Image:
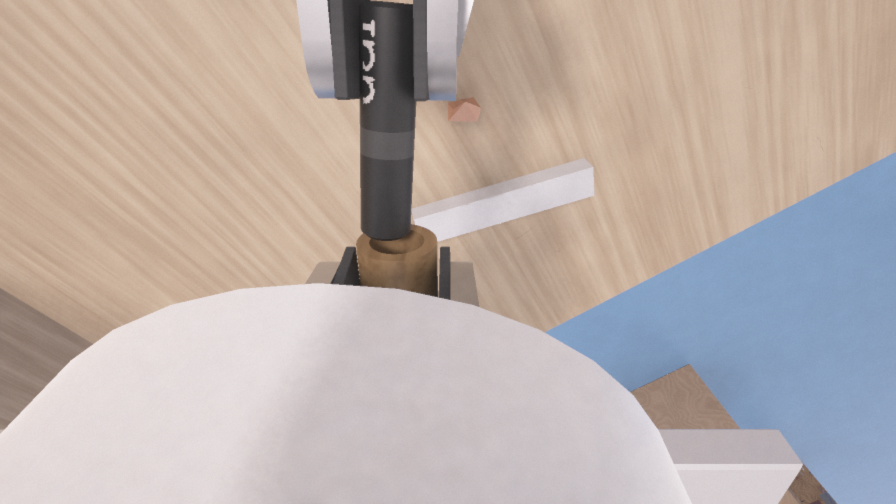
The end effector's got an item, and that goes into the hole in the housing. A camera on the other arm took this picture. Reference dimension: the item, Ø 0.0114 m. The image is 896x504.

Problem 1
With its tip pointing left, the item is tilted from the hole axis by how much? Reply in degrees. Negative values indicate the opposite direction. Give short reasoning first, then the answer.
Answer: Tip at x=385, y=232
30 mm back along its center line: x=388, y=96
If it were straight, that would be at x=375, y=96
The difference has a component of 12.5 px right
At about 5.05 px/mm, that's 12.5 / 5.05 = 2.5 mm
Its back end leans asin(2.5 / 30) = 5° that way, so its tip points left
Final answer: 5

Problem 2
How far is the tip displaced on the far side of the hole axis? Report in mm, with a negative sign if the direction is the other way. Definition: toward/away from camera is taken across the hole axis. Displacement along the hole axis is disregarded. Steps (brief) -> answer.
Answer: Tip at x=385, y=232, hole at x=396, y=240
Gap along the axis ≈ 1.1 mm
Pushed straight in, it lands at x=386, y=236
Its miss has a component of 5.4 px away from the camera
Scale that way ≈ 2.0 px/mm
Offset = 5.4 / 2.0 = 2.7 mm
Final answer: 2.7
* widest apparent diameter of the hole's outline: 55 px
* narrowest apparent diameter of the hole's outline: 25 px
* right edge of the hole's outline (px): x=424, y=239
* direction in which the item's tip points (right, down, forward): [-0.08, 0.89, 0.45]
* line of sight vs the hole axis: 62 degrees
